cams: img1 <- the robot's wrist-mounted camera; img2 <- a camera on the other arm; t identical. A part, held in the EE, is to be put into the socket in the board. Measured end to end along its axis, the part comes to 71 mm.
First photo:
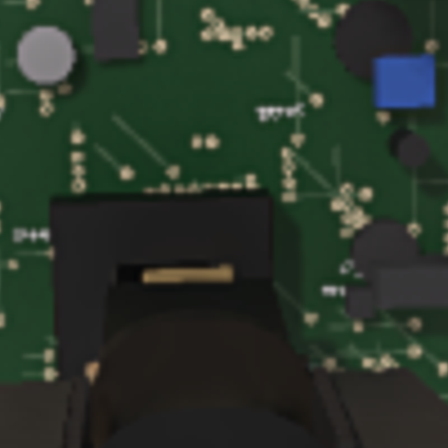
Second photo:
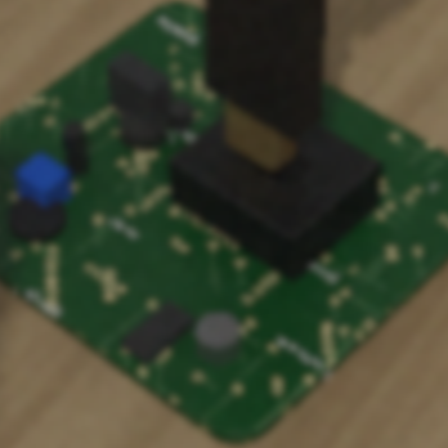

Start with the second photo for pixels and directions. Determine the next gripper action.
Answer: Tilt the part's tail end 2° to the left and 2° nearer to the camera, pivoting on its leading end. Move the part 0.2 cm to the right and 0.2 cm nearer to the camera. Then guide it straight in.
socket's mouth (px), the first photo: [163, 292]
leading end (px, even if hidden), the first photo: [188, 292]
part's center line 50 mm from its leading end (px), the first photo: [202, 432]
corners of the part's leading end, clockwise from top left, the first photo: [146, 270], [230, 267], [231, 313], [147, 316]
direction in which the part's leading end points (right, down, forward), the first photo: [-0.01, -0.26, 0.96]
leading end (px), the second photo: [260, 148]
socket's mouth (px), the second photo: [274, 158]
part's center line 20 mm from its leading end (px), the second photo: [263, 34]
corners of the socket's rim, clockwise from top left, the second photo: [234, 153], [261, 130], [315, 163], [287, 187]
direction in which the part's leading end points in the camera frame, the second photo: [-0.04, 0.82, 0.56]
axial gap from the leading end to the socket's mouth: 0.0 cm
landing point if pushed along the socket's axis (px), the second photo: [260, 149]
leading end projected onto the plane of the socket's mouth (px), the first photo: [188, 291]
